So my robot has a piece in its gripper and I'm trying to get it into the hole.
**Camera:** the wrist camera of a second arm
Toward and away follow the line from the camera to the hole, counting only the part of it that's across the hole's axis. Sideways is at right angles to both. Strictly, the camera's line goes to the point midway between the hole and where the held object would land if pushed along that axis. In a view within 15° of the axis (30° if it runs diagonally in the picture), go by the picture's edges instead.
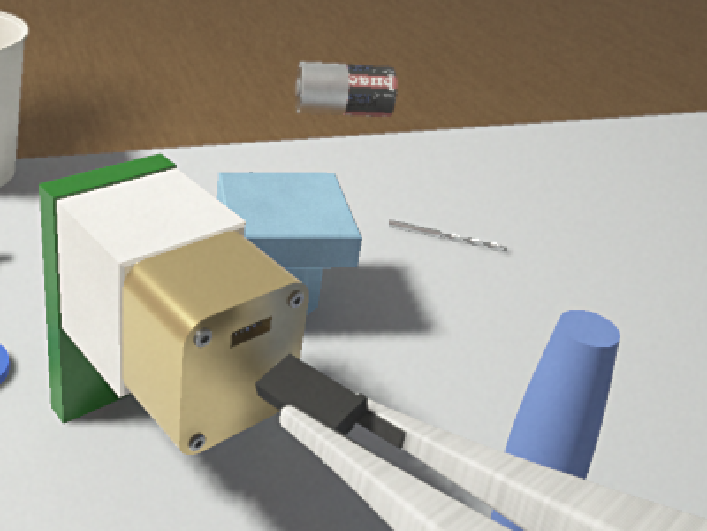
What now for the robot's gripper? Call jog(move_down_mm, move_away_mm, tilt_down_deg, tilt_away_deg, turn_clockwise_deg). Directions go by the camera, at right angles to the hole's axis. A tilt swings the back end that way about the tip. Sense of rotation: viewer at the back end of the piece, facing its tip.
jog(-4.2, -3.6, 8, 1, 14)
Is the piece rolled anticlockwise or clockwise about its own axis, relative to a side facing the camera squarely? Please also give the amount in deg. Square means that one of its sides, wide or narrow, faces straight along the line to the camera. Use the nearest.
Clockwise, 29°
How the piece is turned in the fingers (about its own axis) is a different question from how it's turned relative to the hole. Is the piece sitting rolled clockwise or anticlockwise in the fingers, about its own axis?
Anticlockwise
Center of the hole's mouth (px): [251, 331]
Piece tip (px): [273, 373]
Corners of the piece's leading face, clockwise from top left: [253, 383], [289, 352], [291, 364], [256, 395]
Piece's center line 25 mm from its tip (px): [345, 420]
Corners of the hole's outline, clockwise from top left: [231, 332], [272, 315], [270, 330], [230, 348]
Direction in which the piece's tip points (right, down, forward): [-0.69, -0.30, 0.66]
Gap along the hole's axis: 1.15 cm
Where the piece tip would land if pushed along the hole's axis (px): [246, 348]
